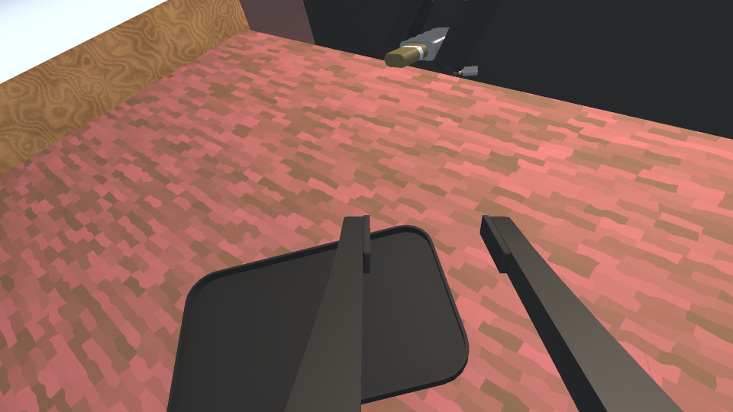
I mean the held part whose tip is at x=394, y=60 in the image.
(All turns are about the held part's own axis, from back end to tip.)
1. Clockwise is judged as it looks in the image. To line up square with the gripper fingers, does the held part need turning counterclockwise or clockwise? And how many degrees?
clockwise, 11 degrees

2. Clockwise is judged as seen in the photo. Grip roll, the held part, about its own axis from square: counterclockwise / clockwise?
counterclockwise

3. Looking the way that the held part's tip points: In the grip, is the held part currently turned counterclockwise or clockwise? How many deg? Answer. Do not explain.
clockwise, 11 degrees
